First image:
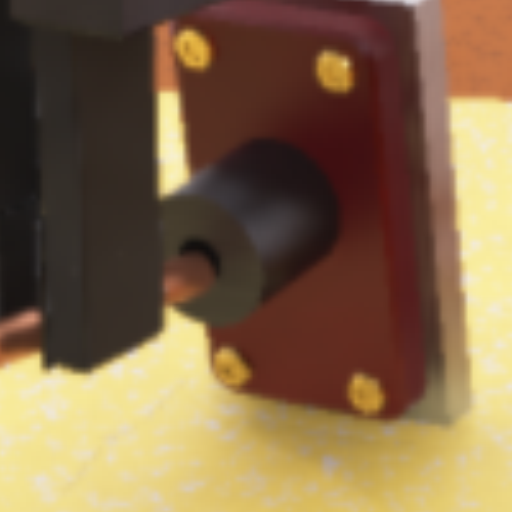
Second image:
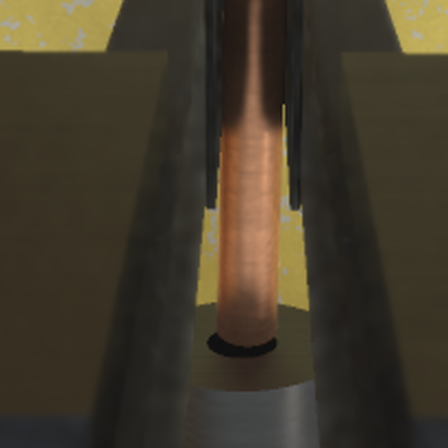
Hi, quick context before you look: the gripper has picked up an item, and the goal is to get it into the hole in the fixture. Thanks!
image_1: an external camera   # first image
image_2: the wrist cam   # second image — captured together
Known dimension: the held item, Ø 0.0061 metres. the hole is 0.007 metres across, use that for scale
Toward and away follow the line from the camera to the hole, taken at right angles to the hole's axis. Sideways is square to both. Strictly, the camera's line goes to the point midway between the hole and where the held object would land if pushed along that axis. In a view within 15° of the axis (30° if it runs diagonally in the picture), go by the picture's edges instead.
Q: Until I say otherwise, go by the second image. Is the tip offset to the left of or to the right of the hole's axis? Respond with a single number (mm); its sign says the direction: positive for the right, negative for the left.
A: +0.4
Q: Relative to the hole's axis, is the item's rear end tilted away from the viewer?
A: No
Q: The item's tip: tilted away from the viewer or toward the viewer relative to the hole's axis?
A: Away
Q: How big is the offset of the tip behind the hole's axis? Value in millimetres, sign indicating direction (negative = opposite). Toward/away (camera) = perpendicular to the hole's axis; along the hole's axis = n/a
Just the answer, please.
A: +1.7
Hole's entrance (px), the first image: (199, 260)
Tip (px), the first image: (195, 273)
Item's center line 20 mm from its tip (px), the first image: (112, 303)
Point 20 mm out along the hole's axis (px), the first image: (120, 317)
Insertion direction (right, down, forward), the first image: [0.36, -0.46, 0.82]
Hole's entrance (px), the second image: (242, 342)
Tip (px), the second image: (246, 327)
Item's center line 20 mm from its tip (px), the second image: (251, 145)
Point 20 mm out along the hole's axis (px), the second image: (243, 143)
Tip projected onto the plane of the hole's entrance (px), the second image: (246, 334)
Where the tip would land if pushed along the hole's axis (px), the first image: (198, 271)
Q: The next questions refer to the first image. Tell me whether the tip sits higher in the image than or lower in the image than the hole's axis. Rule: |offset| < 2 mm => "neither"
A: neither
